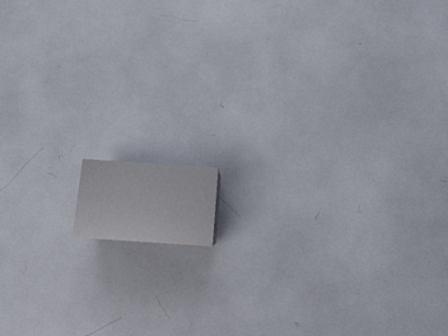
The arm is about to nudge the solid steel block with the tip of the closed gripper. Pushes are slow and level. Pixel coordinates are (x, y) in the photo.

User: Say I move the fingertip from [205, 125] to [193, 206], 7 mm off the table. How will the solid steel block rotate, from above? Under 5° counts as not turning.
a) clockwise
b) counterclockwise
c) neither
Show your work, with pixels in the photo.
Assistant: In the photo, it goes mostly down.
The center of mass is at [153, 203]. Projected to the push's height, it's at [157, 204].
The push's line passes right of the center of mass.
Pushing down, right of the center of mass, turns it clockwise.
Answer: a
